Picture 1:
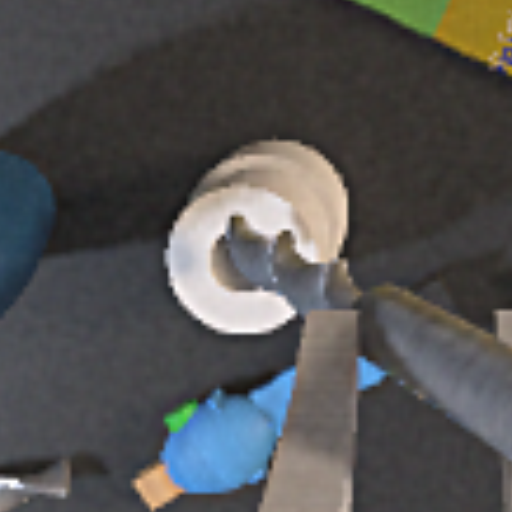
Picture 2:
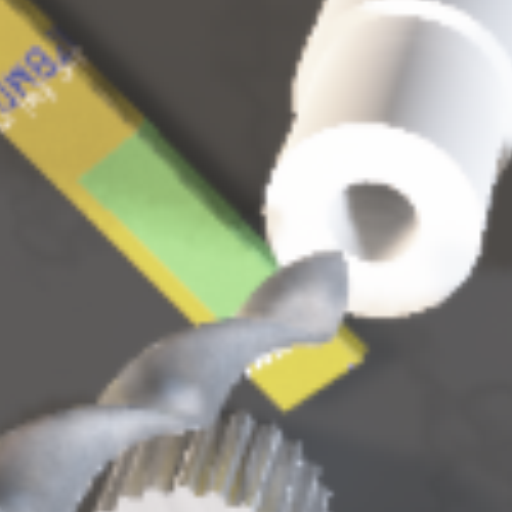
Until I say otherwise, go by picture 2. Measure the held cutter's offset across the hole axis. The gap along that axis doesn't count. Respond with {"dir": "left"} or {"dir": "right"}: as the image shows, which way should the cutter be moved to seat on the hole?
{"dir": "right"}
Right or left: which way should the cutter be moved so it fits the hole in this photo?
right
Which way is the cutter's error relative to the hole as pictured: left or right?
Left
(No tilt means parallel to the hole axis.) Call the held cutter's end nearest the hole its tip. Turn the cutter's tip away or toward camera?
toward
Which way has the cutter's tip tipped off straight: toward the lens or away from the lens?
Away from the lens, by 4°.
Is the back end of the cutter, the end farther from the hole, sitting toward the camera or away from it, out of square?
Toward the camera
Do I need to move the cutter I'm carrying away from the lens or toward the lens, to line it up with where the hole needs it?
I need to move it toward the lens.
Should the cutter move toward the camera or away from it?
toward
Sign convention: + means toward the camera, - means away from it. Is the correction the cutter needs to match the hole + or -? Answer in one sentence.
The correction is +.
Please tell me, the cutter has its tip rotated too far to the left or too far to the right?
Too far to the right.
